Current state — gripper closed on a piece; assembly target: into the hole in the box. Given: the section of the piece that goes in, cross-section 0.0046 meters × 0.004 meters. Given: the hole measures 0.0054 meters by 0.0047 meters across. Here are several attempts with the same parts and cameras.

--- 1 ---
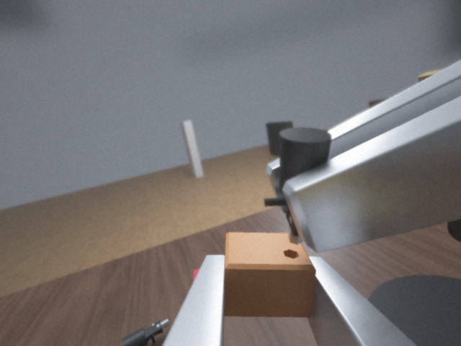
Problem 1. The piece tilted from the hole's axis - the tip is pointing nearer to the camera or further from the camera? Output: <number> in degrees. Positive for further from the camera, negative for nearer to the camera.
12

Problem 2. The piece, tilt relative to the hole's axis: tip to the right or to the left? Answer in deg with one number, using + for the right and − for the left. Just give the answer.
0
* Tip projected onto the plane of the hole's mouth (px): (293, 260)

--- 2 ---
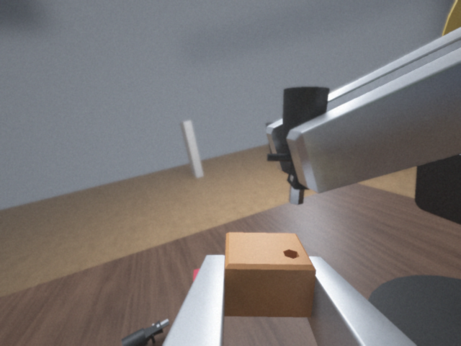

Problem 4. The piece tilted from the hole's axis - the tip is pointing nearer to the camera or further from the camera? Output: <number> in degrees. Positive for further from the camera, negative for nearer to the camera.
0

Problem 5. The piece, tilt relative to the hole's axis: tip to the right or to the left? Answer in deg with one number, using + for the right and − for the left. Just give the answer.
0
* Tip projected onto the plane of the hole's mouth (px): (291, 253)
